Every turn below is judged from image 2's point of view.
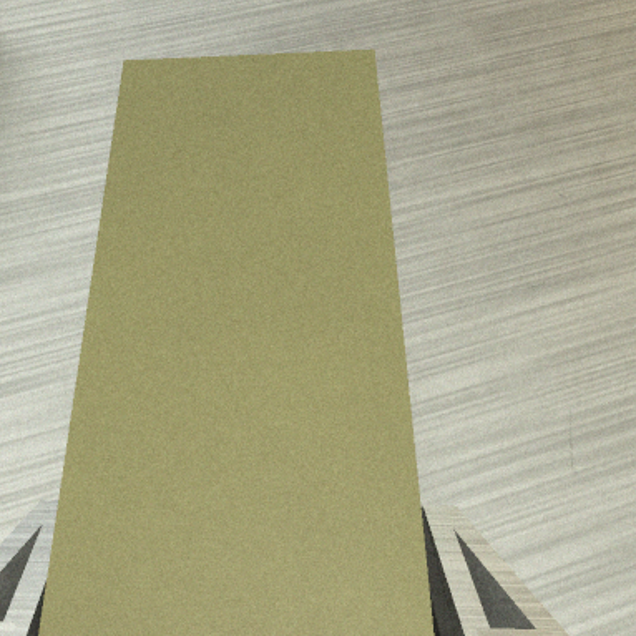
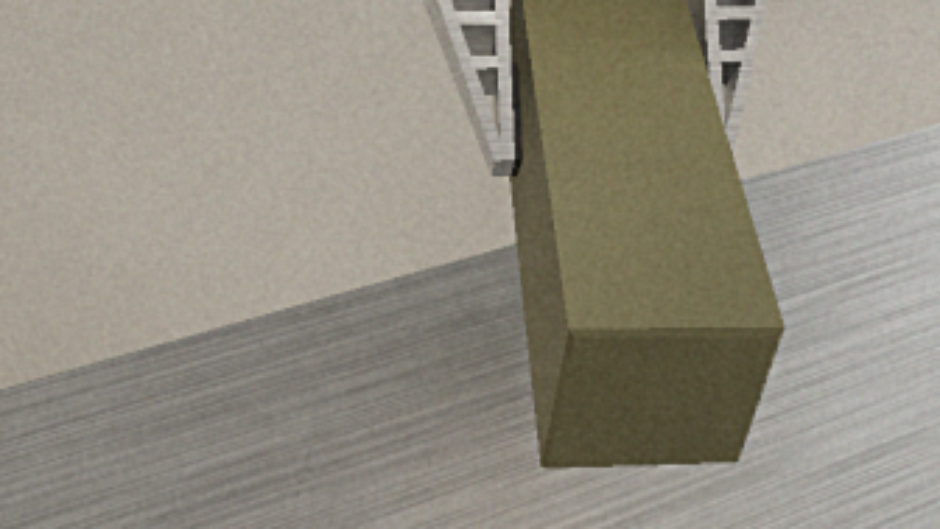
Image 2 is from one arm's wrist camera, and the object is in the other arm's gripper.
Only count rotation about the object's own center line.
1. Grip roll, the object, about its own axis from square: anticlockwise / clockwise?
clockwise
